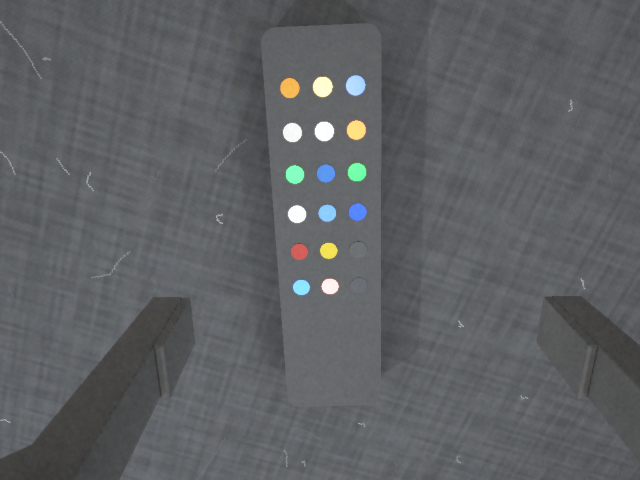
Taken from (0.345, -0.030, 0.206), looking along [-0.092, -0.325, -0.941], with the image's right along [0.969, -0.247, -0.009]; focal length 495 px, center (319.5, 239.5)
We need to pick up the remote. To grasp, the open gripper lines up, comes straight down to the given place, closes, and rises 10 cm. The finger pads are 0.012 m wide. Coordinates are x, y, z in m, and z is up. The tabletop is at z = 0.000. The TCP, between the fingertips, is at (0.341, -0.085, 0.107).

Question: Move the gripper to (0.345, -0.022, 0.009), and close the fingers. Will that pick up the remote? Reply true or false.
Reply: true

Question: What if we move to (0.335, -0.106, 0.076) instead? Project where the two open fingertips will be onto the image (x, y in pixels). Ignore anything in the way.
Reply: (223, 335) and (484, 335)

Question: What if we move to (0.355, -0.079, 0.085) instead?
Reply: (256, 248) and (555, 247)
